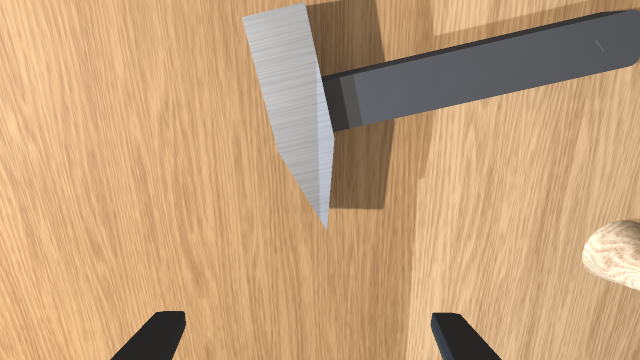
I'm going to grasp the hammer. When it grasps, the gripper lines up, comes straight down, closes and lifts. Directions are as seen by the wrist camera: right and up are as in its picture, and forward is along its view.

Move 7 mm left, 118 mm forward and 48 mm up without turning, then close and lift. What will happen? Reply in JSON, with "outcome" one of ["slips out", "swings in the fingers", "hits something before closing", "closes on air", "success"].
{"outcome": "closes on air"}
